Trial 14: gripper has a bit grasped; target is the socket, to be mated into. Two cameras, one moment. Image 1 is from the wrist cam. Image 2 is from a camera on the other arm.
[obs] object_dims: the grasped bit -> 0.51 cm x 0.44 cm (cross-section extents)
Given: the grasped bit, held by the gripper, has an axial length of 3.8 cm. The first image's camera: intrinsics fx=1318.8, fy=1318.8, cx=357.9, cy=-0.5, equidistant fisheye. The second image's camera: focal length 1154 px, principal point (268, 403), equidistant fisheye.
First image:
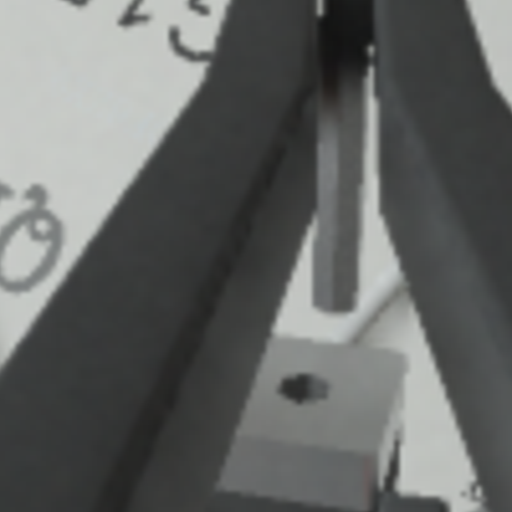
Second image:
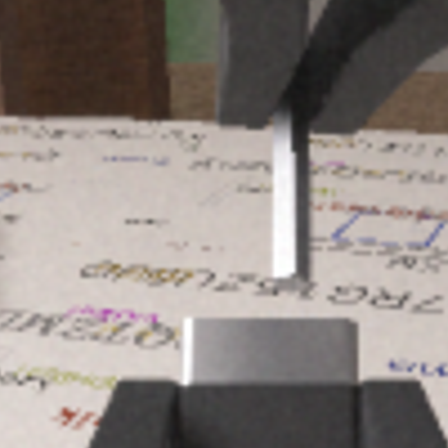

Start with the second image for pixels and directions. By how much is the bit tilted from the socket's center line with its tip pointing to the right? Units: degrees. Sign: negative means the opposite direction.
0

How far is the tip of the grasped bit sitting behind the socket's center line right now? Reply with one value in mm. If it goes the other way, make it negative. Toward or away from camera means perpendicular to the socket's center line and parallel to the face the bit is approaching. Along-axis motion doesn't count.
2

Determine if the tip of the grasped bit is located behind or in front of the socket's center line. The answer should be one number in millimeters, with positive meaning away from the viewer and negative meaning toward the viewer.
2

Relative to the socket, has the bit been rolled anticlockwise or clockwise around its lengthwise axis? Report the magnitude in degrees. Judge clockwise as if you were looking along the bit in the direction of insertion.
Hard to tell from this view: somewhere between 23° clockwise and 18° anticlockwise. A closer look or another angle would help.

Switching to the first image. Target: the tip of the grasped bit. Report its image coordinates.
(335, 305)

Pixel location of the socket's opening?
(304, 388)

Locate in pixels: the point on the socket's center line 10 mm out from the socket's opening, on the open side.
(307, 302)

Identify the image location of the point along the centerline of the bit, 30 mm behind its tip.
(347, 11)

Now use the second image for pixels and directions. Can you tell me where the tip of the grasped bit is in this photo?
(292, 285)

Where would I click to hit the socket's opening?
(269, 354)

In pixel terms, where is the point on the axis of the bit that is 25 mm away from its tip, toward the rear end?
(291, 104)

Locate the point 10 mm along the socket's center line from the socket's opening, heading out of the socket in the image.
(269, 272)

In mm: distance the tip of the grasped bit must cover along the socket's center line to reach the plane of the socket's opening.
9 mm

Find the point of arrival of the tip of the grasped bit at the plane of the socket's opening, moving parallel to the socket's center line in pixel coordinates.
(292, 359)

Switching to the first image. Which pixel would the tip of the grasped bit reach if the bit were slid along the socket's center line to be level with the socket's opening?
(332, 382)
